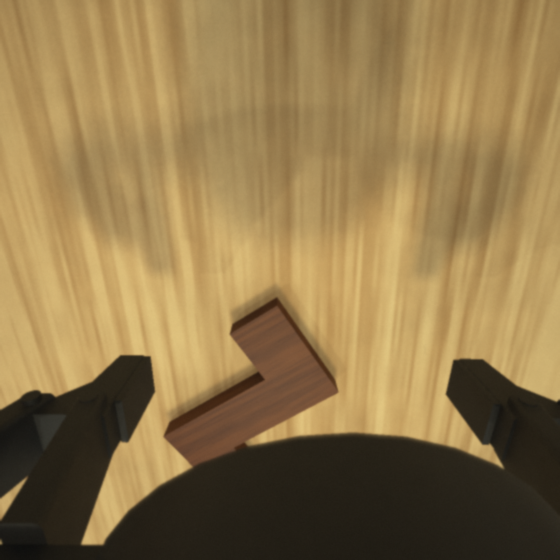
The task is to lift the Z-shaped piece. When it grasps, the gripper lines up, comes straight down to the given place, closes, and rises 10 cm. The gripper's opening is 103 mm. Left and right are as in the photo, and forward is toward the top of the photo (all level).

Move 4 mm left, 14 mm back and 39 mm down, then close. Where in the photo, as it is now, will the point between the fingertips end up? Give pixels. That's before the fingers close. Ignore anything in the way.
[286, 350]

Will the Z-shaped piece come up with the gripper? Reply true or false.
true

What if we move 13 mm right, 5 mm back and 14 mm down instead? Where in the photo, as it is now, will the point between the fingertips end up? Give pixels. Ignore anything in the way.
[332, 364]
